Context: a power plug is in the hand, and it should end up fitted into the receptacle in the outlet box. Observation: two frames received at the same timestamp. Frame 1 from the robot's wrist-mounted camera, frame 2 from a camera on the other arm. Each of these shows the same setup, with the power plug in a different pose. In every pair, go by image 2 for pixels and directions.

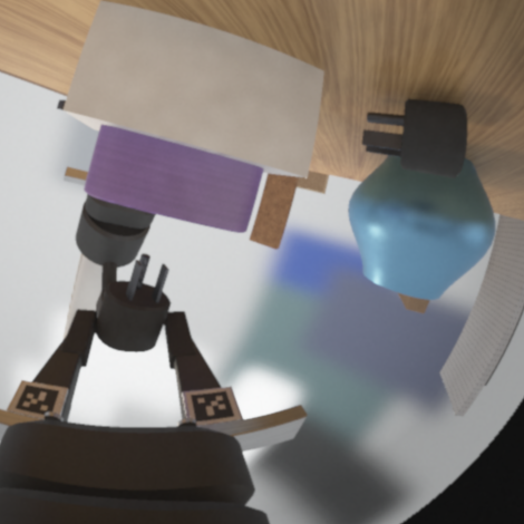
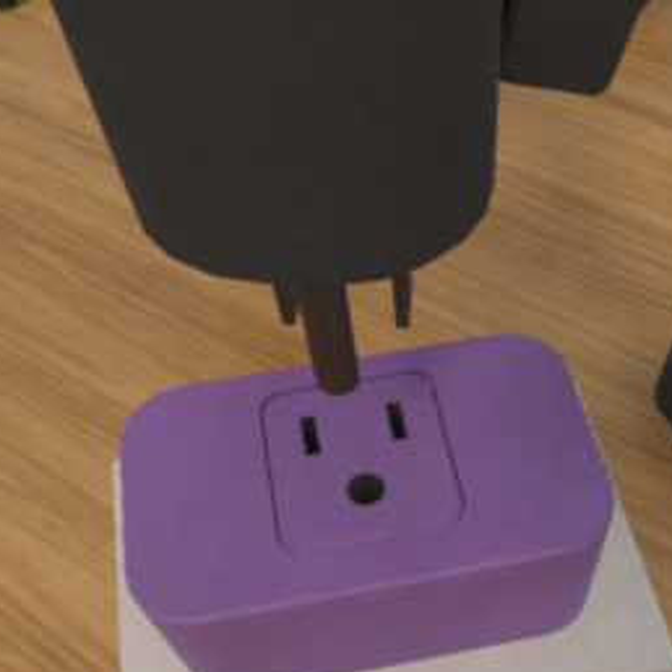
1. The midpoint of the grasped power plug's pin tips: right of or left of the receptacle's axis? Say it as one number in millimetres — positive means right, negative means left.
0.6
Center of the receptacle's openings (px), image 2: [359, 455]
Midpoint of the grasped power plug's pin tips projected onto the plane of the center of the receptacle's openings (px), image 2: [368, 481]

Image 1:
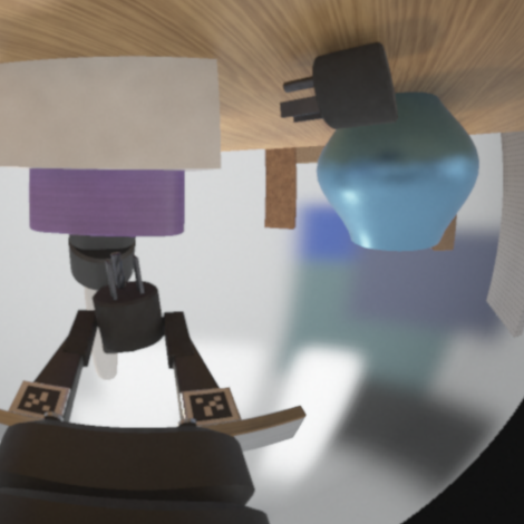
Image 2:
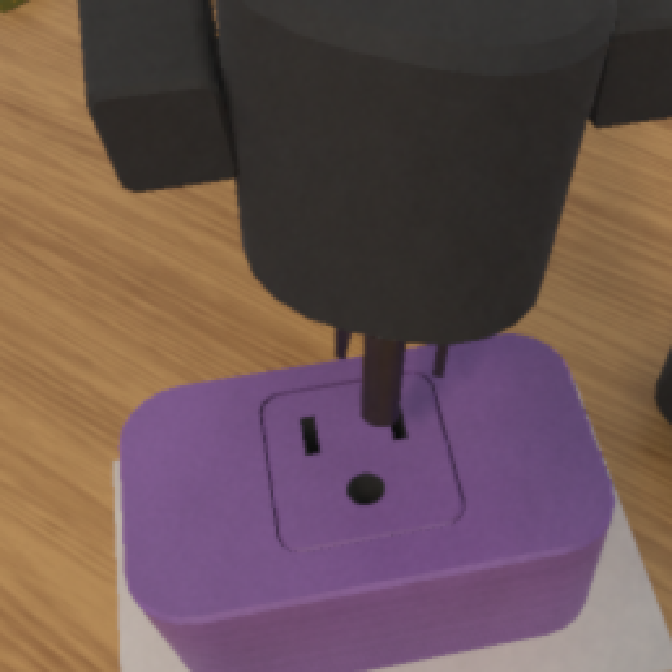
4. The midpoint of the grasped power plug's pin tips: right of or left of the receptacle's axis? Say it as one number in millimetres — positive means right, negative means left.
5.1
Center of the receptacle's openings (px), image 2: [359, 455]
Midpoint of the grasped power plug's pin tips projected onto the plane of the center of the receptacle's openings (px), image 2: [394, 448]

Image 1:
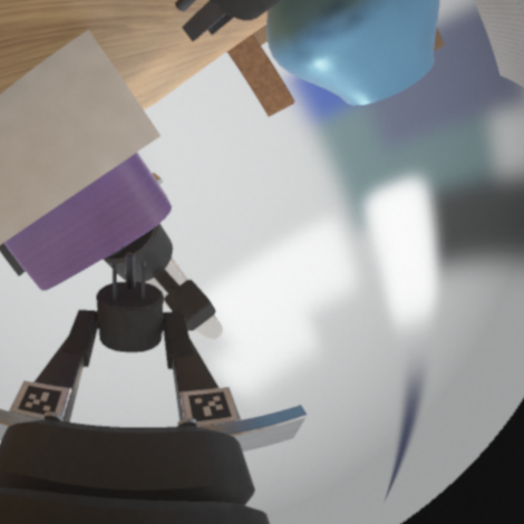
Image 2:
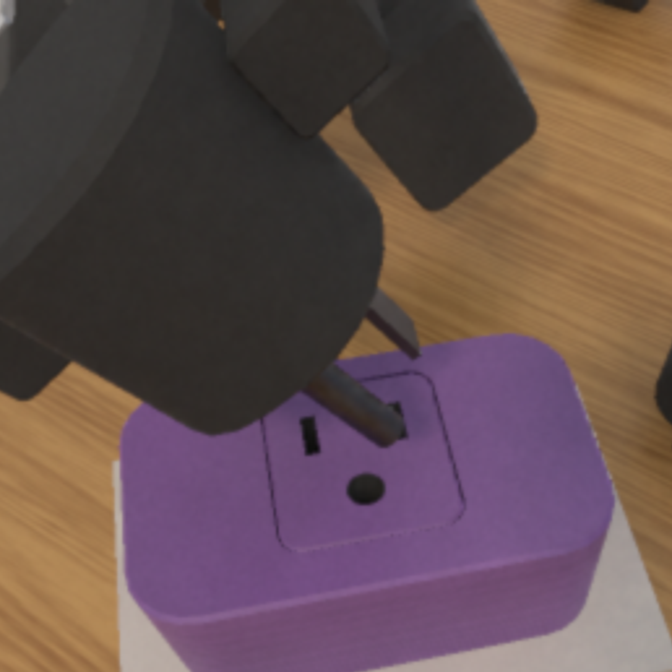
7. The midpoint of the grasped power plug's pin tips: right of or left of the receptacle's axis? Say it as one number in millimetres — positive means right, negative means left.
4.4
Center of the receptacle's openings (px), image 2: [359, 455]
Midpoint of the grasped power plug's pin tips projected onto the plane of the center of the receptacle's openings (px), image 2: [390, 459]
